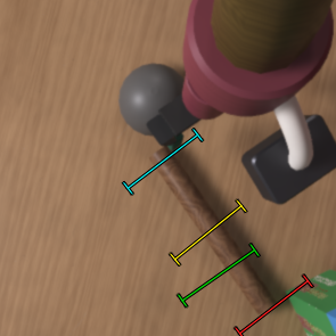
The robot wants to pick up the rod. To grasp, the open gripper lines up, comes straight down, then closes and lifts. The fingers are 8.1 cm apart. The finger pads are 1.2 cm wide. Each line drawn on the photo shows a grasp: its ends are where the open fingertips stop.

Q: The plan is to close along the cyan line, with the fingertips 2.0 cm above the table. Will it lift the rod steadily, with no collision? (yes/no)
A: no
